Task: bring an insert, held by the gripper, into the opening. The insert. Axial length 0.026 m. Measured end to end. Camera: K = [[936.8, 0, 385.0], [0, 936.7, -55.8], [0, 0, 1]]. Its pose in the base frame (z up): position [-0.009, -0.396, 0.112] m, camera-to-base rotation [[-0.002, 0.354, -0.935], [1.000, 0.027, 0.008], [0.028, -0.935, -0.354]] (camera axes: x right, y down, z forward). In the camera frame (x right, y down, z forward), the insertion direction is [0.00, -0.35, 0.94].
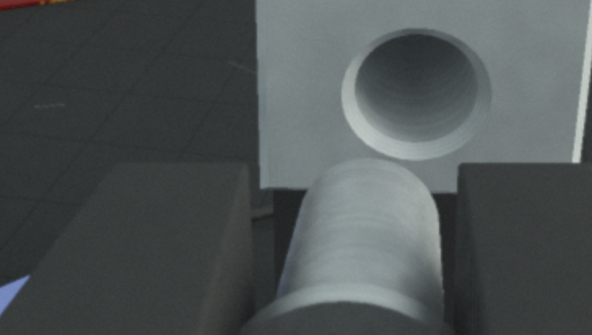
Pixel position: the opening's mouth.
[416, 96]

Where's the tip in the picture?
[368, 225]

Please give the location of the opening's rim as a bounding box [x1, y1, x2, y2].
[354, 40, 478, 149]

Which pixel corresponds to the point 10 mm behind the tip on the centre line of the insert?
[362, 285]

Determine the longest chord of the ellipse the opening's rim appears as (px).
125

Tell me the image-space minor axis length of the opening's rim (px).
109

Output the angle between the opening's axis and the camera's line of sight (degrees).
30

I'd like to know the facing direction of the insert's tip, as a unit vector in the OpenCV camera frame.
[0.03, -0.15, 0.99]

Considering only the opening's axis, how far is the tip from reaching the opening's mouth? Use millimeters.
22.3 mm

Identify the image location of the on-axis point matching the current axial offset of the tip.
[424, 228]

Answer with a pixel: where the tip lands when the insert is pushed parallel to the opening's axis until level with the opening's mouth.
[372, 92]

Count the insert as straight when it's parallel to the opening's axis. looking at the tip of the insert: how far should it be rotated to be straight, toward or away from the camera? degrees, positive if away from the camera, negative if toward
-12°

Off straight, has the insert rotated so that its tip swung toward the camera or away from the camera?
Away from the camera

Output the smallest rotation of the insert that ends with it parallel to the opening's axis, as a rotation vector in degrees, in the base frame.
[0, 12, 2]

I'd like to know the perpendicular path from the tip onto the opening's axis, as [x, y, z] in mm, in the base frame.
[0.0, 4.7, -0.3]

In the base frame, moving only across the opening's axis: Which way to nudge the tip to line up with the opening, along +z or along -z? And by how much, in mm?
0.3 mm -z

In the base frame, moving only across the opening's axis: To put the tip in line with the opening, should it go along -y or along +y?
+y

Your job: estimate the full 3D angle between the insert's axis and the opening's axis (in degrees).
12
